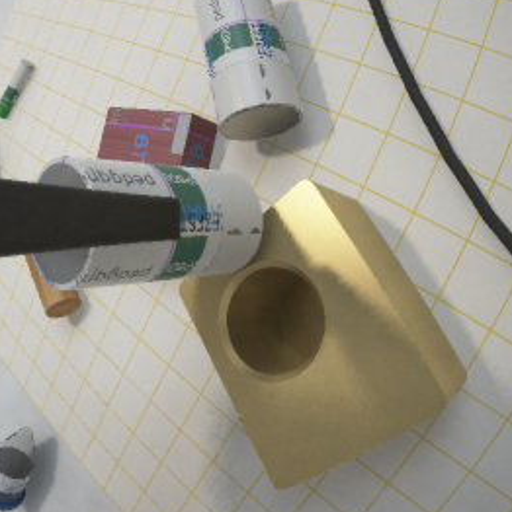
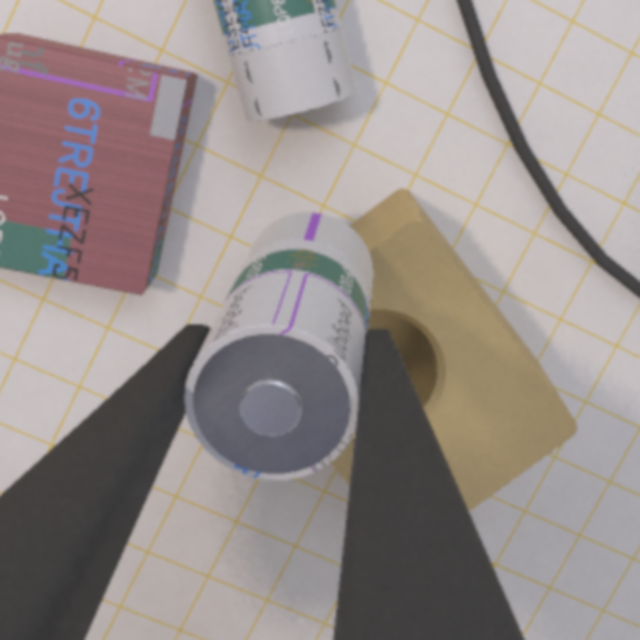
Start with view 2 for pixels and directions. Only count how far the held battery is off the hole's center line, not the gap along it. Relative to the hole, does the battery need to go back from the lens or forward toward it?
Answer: Back from the lens, 31 mm.

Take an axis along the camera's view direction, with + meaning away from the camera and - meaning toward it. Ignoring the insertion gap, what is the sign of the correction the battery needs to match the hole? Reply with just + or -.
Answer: +

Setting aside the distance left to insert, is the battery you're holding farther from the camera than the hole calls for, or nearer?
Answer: Nearer

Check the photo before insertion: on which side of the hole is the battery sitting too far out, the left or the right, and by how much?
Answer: The left, 17 mm

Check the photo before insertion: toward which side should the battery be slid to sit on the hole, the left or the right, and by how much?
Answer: The right, 17 mm

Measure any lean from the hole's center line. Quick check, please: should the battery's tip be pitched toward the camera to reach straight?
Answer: No

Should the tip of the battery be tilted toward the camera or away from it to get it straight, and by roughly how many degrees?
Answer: Away from the camera, 6°

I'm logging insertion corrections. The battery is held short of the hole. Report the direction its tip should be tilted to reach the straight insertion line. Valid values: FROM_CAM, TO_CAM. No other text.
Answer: FROM_CAM

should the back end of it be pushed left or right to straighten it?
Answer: right

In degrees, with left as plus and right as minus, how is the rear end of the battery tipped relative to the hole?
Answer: +6°

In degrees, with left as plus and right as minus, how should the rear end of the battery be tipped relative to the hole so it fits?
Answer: -6°
